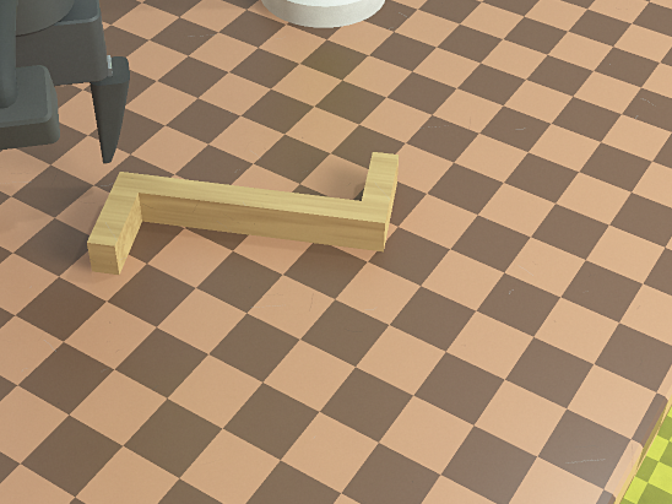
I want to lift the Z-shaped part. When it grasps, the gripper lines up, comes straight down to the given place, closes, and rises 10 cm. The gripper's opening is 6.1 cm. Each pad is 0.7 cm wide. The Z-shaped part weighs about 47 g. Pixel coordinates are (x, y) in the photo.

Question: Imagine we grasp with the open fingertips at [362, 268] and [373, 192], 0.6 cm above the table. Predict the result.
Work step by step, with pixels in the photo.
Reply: Way in: a finger hits the Z-shaped part at [380, 171].
Answer: A finger hits the Z-shaped part on the way in.
